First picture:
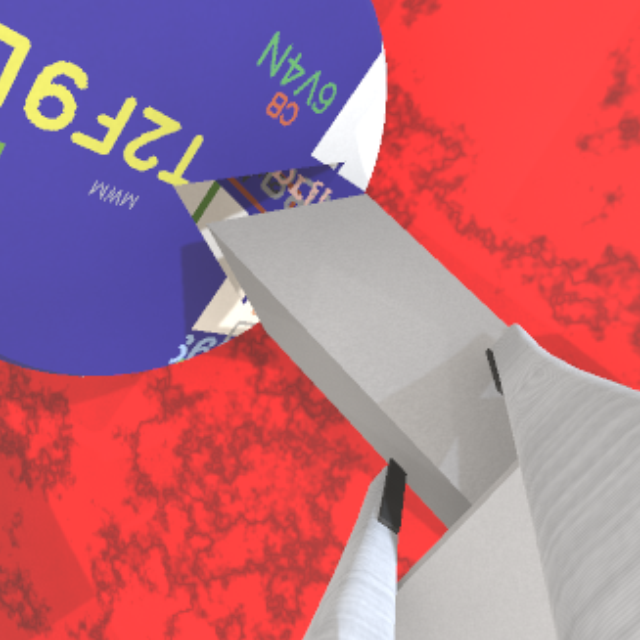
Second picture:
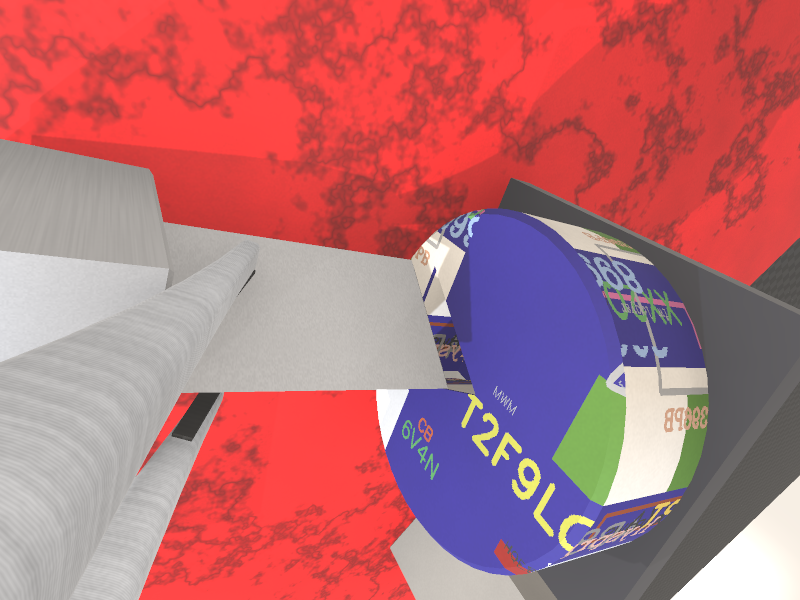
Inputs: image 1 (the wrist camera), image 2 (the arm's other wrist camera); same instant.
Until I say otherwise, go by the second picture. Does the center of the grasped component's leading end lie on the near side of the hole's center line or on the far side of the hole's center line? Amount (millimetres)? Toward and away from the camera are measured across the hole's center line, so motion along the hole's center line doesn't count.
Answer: Far side, 0.1 mm
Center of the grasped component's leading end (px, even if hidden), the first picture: [280, 250]
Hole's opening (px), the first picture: [259, 222]
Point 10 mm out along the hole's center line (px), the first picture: [289, 252]
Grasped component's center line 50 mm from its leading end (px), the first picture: [442, 415]
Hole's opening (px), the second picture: [430, 345]
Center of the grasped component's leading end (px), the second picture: [409, 339]
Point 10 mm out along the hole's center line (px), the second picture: [402, 344]
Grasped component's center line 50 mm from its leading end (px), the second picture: [232, 330]
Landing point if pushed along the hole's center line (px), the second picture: [430, 340]
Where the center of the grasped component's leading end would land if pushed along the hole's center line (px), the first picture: [259, 228]
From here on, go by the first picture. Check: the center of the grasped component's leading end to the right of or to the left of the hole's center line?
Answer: Left
